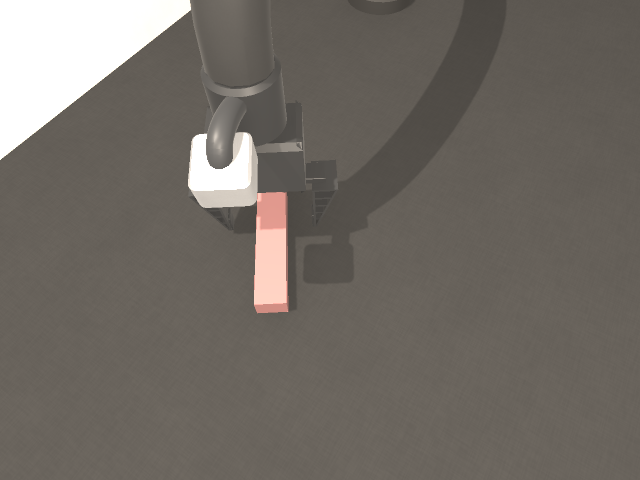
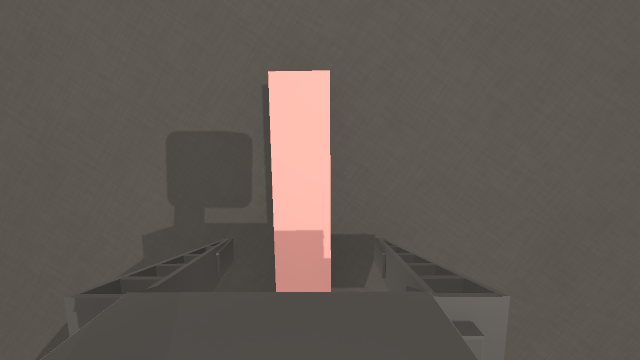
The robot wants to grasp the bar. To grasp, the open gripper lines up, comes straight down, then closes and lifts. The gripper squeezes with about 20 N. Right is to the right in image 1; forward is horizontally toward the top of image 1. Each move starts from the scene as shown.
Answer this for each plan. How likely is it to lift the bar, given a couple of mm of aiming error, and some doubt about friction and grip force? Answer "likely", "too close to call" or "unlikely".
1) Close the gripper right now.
likely
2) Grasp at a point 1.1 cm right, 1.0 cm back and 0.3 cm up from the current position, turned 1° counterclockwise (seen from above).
likely
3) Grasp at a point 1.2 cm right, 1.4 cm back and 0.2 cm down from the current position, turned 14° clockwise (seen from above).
likely
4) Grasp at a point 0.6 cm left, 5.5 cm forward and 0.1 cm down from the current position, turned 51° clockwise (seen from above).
unlikely
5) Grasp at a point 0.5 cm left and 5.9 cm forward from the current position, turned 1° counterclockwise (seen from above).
unlikely
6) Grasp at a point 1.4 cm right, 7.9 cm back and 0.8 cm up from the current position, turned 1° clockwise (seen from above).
likely
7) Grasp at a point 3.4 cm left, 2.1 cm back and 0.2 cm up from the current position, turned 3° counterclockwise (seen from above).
unlikely
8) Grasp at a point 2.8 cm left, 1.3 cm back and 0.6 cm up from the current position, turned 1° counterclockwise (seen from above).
unlikely
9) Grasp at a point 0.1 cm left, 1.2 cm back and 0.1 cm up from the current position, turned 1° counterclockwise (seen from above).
likely
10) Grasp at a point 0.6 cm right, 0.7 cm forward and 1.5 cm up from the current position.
unlikely
